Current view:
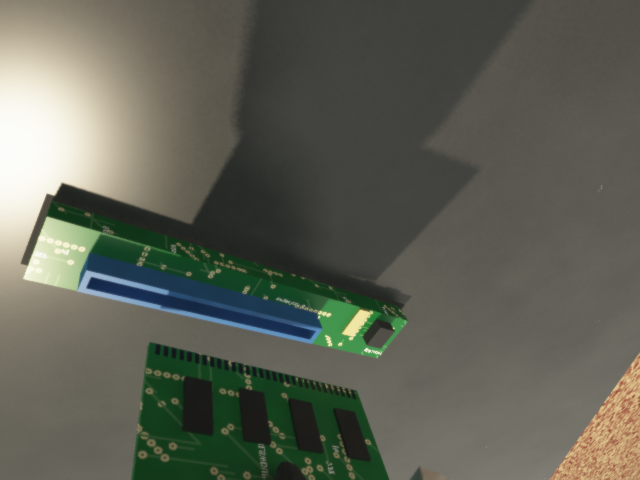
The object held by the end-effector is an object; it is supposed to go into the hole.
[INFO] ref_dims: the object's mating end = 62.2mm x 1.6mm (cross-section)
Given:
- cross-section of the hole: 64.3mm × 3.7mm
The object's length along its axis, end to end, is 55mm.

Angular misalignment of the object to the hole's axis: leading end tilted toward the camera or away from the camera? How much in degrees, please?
away, 5°
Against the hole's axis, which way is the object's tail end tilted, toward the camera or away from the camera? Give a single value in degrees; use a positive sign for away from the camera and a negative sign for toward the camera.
-5
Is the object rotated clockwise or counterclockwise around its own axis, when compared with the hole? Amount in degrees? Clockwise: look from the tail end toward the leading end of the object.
counterclockwise, 2°
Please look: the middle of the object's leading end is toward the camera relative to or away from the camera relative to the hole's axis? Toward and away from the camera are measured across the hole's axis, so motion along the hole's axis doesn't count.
away
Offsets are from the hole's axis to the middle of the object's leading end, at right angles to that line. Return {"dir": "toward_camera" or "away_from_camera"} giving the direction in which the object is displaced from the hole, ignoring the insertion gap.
{"dir": "away_from_camera"}
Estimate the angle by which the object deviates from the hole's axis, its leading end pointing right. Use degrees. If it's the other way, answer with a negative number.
4
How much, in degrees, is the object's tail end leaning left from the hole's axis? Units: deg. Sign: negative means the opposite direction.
4
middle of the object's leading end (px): [262, 370]
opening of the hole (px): [214, 312]
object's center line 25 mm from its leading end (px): [274, 449]
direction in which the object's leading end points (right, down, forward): [-0.21, -0.50, 0.84]
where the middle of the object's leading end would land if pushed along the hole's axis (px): [255, 342]
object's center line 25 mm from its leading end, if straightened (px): [282, 452]
